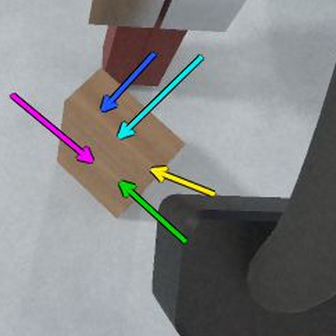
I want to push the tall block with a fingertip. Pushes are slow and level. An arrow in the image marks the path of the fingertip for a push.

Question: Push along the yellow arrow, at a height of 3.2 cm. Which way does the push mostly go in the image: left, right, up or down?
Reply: left

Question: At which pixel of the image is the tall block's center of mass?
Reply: [109, 154]

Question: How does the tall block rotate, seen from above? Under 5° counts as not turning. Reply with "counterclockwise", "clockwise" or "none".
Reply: none
